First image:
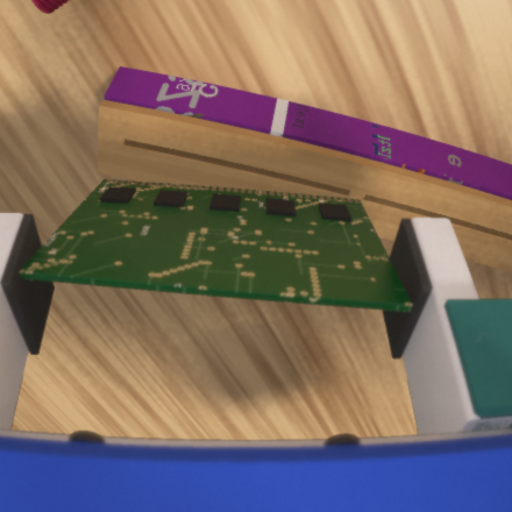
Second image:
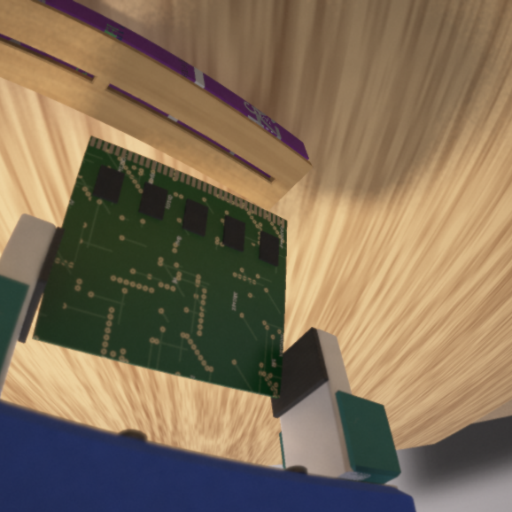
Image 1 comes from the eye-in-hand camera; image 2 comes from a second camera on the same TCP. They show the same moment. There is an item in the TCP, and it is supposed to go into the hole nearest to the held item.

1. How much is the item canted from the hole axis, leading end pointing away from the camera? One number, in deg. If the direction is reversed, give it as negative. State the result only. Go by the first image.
22
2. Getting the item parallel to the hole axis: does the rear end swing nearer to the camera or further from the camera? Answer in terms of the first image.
Further
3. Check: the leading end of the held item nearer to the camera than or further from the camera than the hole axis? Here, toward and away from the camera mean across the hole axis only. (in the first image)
Nearer
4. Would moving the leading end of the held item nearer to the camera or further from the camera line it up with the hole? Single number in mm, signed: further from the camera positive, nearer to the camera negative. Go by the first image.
6.3
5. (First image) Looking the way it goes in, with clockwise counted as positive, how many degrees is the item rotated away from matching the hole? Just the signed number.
-8
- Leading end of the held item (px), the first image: (230, 190)
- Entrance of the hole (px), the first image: (236, 167)
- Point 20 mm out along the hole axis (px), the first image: (226, 207)
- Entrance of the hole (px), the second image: (200, 136)
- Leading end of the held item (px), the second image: (197, 179)
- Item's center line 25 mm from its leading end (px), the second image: (187, 246)
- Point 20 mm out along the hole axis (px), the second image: (210, 166)
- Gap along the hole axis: 19.9 mm
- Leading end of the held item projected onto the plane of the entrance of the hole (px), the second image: (188, 148)
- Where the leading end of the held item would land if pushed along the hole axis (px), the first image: (240, 151)
